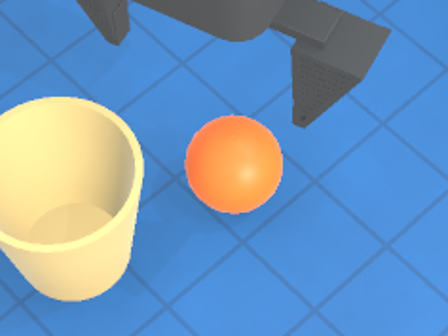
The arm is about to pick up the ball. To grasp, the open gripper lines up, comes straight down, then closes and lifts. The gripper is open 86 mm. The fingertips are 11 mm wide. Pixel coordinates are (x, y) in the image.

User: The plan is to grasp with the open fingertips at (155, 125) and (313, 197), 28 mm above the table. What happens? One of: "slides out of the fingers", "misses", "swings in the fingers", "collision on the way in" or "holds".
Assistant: holds
